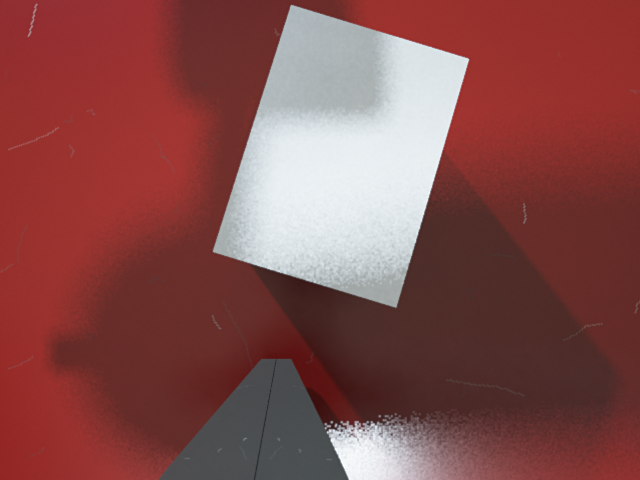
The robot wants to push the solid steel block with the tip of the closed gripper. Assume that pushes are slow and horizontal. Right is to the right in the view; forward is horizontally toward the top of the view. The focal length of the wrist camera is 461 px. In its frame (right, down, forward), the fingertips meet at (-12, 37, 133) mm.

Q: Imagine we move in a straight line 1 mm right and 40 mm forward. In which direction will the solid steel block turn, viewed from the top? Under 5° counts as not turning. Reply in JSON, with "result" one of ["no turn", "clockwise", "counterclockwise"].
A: {"result": "clockwise"}
